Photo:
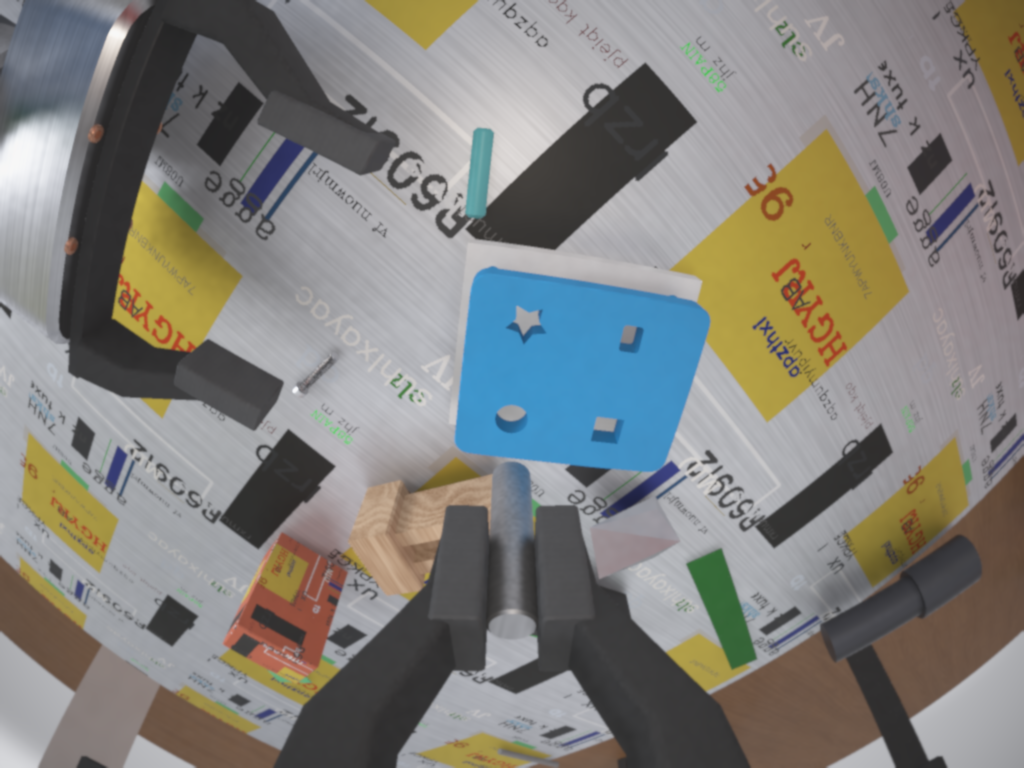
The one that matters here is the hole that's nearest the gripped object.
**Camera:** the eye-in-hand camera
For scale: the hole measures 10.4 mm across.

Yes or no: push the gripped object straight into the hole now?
Yes. It's lined up and straight, so guide it straight in.
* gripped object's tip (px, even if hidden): [511, 475]
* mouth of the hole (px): [511, 419]
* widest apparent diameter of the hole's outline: 33 px
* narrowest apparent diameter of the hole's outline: 28 px
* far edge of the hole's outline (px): [511, 433]
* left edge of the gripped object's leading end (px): [494, 475]
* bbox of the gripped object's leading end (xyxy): [494, 461, 528, 488]
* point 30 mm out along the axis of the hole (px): [511, 477]
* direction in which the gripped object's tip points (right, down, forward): [0.00, -0.45, 0.89]
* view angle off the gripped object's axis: 37°
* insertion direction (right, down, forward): [0.00, -0.45, 0.89]
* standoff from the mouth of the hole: 2.9 cm
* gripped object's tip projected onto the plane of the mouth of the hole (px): [511, 419]
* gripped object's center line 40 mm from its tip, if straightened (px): [511, 592]
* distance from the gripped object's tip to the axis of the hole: 0.0 cm
